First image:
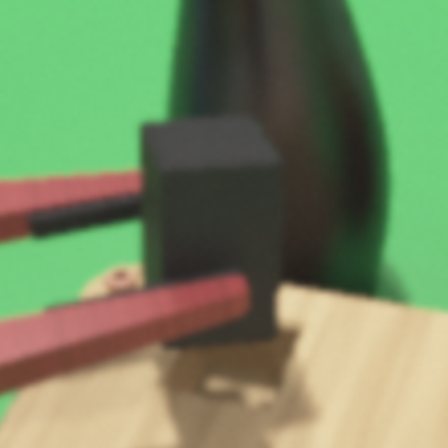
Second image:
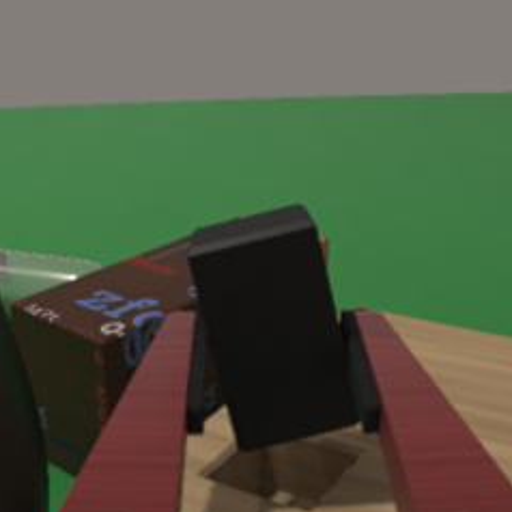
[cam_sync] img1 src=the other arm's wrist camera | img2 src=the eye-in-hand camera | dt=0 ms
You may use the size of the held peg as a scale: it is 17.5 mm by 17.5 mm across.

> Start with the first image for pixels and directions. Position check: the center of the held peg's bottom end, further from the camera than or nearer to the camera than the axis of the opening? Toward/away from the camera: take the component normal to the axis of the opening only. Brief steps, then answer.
The first image: leading end at x=208, y=321, opening at x=231, y=354
The second image: leading end at x=296, y=419, opening at x=283, y=462
Let g be the gap along the axis, d the offset away from the first image's camera, and s the offset to the right in the first image
s ≈ -2.7 mm
In the first image it looks 5.5 mm out along the axis: 0.71 g + 0.7 d + 0.01 s = 5.5
In the second image it looks 1.7 mm across the axis (right is positive): -1.0 d + 0.02 s = 1.7
Solving: g = 9.5 mm, d = -1.8 mm
=> Nearer
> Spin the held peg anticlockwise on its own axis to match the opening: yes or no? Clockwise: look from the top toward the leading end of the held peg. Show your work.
Across its leading end, its midline runs from x=157, y=326 to x=259, y=317
Matched to the opening, that would run from x=160, y=312 to x=257, y=330
So it's rolled about 33° anticlockwise
=> No
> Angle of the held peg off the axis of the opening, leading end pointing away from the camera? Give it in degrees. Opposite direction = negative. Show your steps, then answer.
If it were straight, the held peg would be seen about 47° from end-on
It's seen about 62° from end-on
Its top leans 62 - 47 = 15° further from the camera, so its leading end points nearer to the camera
=> -15
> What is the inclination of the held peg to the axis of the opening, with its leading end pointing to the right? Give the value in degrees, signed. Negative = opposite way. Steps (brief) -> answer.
Leading end at x=208, y=321
20 mm back along its center line: x=209, y=201
If it were straight, that would be at x=192, y=221
The difference has a component of 19.6 px to the right
At about 6.95 px/mm, that's 19.6 / 6.95 = 2.8 mm
Its top leans asin(2.8 / 20) = 8° that way, so its leading end points to the left
=> -8
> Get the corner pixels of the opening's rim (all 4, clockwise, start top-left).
x=198, y=308, x=302, y=326, x=267, y=404, x=159, y=384
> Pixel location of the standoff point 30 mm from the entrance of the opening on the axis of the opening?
x=210, y=208
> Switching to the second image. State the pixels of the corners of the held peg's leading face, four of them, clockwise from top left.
x=243, y=413, x=342, y=389, x=355, y=425, x=245, y=452
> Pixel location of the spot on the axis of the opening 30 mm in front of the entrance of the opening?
x=288, y=283
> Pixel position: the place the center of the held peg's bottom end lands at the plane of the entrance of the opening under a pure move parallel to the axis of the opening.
x=294, y=473
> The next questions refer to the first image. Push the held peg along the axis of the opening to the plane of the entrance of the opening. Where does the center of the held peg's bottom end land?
x=215, y=365
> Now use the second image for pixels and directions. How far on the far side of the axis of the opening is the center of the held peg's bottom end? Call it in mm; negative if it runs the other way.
-2.8
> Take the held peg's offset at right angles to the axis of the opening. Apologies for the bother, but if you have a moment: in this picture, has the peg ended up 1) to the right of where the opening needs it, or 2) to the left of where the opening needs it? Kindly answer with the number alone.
1
